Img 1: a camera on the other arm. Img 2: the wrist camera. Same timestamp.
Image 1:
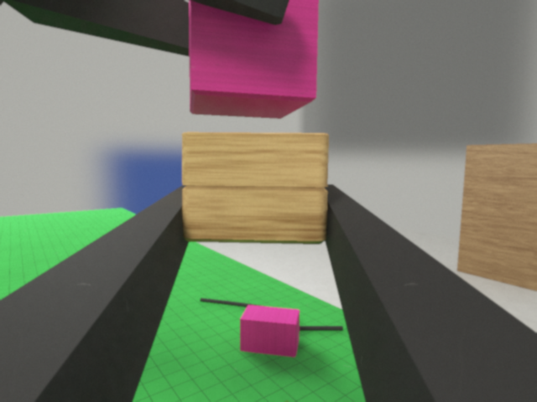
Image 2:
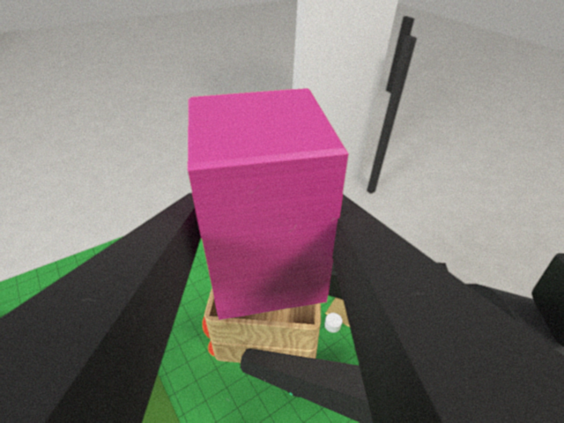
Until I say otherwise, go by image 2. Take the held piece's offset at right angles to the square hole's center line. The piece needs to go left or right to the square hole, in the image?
Right
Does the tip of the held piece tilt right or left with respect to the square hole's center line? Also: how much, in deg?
0.0°
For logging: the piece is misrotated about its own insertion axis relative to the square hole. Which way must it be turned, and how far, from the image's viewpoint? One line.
clockwise 15.8 degrees
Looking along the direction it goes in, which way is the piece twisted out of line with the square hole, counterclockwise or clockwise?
It's twisted 15.8° counterclockwise out of line.
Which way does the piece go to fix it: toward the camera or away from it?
Away from the camera, 5.2 mm.
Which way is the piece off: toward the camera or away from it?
Toward the camera, 5.2 mm.
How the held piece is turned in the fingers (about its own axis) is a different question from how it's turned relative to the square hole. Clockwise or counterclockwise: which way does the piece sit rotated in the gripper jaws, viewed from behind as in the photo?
Counterclockwise
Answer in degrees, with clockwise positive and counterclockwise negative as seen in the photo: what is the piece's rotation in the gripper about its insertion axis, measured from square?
-9.4°
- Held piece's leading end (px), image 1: (245, 108)
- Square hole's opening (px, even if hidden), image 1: (259, 139)
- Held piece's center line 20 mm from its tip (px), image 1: (246, 54)
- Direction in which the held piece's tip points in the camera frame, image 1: [-0.01, 1.00, 0.08]
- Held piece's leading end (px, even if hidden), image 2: (265, 270)
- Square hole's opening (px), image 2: (267, 277)
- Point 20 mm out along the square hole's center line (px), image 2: (266, 247)
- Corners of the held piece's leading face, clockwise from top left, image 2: (216, 243), (300, 232), (322, 301), (222, 318)
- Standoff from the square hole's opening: 11.5 mm
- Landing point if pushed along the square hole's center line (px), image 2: (266, 287)
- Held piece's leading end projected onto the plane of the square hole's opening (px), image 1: (245, 139)
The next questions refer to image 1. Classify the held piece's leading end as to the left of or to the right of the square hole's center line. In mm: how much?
Left, 5.2 mm
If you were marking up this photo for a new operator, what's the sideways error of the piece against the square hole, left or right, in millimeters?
Left, 5.2 mm
